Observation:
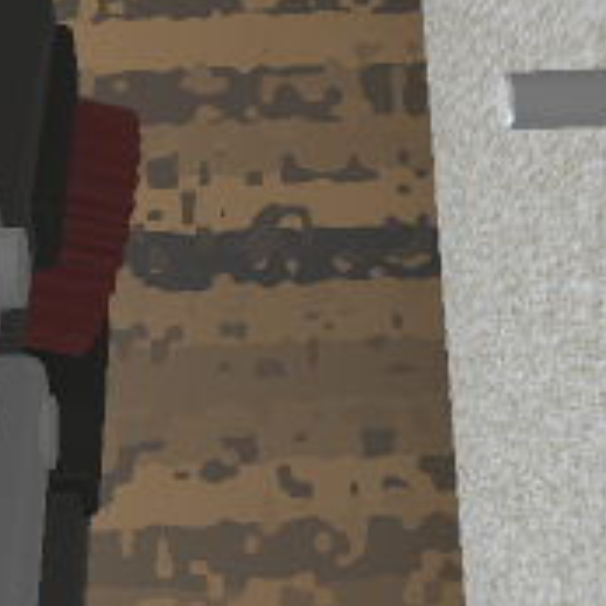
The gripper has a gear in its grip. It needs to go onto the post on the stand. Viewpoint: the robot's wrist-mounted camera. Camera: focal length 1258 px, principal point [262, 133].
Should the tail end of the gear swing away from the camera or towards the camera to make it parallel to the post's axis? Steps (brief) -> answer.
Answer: If it were straight, the gear would be seen about 96° from end-on
It's seen about 79° from end-on
Its tail end leans 96 - 79 = 17° towards the camera, so its leading end points away from the camera
=> away
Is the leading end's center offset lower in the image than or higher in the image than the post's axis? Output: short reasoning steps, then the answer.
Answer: Leading end at [104, 231], post at [502, 101]
Gap along the axis ≈ 43.3 mm
Pushed straight on, it lands at [526, 216]
Its miss has a component of 115.5 px down in the image
Scale that way ≈ 9.37 px/mm
Offset = 115.5 / 9.37 = 12.3 mm
=> lower
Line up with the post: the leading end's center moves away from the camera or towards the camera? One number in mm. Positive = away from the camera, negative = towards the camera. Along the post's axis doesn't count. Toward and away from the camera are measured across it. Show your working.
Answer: Leading end at [104, 231], post at [502, 101]
Gap along the axis ≈ 43.3 mm
Pushed straight on, it lands at [526, 216]
Its miss has a component of 19.7 px towards the camera
Scale that way ≈ 2.15 px/mm
Offset = 19.7 / 2.15 = 9.2 mm
=> 9.2
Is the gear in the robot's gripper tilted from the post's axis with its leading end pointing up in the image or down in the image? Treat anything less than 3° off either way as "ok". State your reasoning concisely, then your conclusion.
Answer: Leading end at [104, 231]
10 mm back along its center line: [7, 210]
If it were straight, that would be at [5, 234]
The difference has a component of 25.1 px up in the image
At about 9.95 px/mm, that's 25.1 / 9.95 = 2.5 mm
Its tail end leans asin(2.5 / 10) = 14° that way, so its leading end points down in the image
=> down
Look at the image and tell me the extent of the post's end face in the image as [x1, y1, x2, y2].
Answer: [497, 76, 508, 126]
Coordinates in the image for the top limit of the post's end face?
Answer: [501, 76]
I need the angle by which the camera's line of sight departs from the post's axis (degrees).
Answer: 77°
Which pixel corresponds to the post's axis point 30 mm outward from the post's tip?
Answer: [231, 110]
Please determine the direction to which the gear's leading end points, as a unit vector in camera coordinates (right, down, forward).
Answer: [0.93, 0.23, 0.29]
